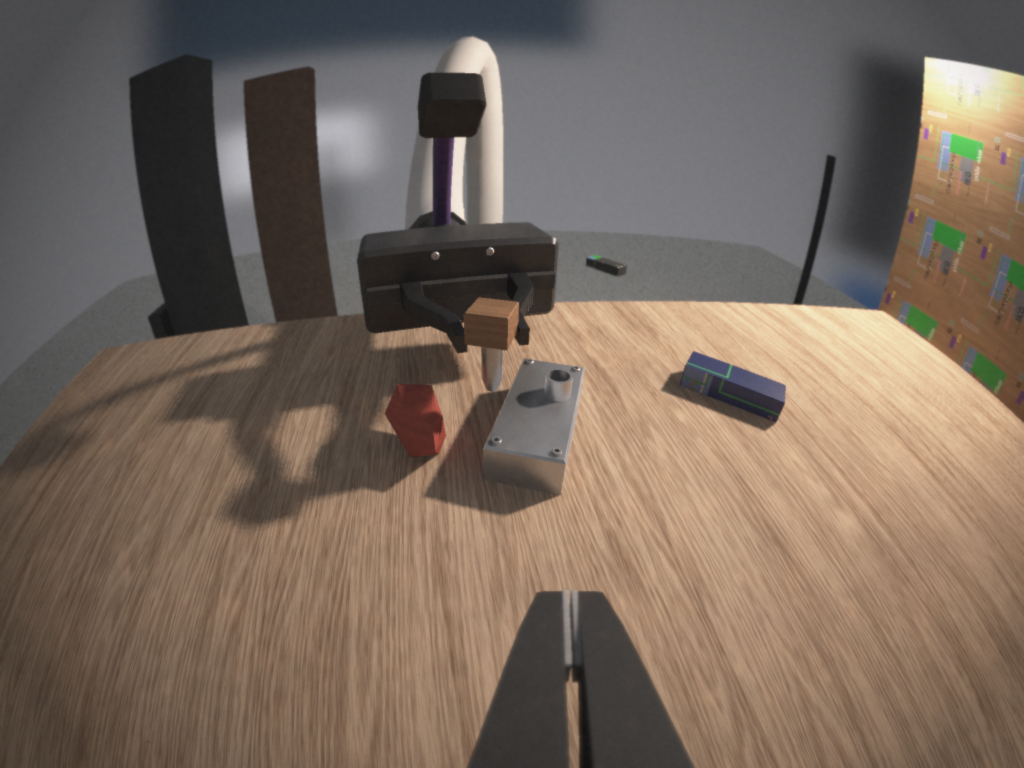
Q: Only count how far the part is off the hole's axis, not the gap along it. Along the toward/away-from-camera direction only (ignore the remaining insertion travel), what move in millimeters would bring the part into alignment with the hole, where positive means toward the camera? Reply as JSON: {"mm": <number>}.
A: {"mm": -26.3}
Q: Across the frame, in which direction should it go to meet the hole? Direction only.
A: right
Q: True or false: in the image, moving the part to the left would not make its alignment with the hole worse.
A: False
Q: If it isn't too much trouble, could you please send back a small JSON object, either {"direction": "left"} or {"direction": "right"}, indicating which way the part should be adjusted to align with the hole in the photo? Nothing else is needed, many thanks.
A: {"direction": "right"}
